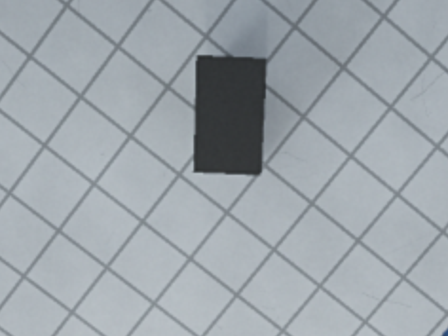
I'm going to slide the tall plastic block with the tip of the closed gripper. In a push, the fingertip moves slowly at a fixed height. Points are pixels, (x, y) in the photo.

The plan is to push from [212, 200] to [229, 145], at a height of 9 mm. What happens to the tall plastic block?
It slides along with almost no turn.
